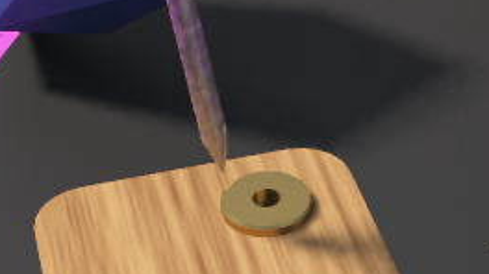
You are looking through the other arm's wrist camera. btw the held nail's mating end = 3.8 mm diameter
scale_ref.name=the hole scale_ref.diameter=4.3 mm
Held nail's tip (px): (223, 170)
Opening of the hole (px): (266, 198)
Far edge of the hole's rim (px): (265, 188)
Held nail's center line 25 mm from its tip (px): (184, 15)
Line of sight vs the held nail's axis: 59 degrees
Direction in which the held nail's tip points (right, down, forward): [0.20, 0.83, 0.53]
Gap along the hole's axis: 8.9 mm
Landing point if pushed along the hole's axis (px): (227, 218)
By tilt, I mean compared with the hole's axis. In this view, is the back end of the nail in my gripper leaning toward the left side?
Yes
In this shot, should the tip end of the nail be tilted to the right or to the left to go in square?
It should be tilted to the left.
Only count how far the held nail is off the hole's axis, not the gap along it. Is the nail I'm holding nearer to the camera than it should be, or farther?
It's nearer than it should be.
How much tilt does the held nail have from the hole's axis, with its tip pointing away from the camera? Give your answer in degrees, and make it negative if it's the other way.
-6
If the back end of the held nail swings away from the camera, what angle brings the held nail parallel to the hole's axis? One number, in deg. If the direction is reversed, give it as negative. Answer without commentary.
-6
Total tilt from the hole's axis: 10 degrees
